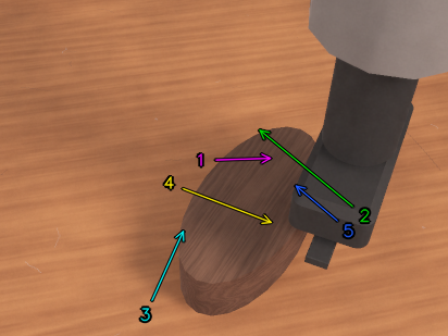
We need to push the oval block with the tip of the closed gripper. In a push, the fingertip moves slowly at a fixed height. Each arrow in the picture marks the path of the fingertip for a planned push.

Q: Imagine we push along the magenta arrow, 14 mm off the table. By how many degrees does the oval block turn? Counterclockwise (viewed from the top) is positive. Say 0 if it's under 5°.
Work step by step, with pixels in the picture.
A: The push goes from [215, 159] to [270, 158].
In the picture, it goes mostly right.
The center of mass is at [251, 215]. Projected to the push's height, it's at [251, 220].
The push's line passes above the center of mass.
Pushing right, above the center of mass, turns it clockwise.
Answer: -23
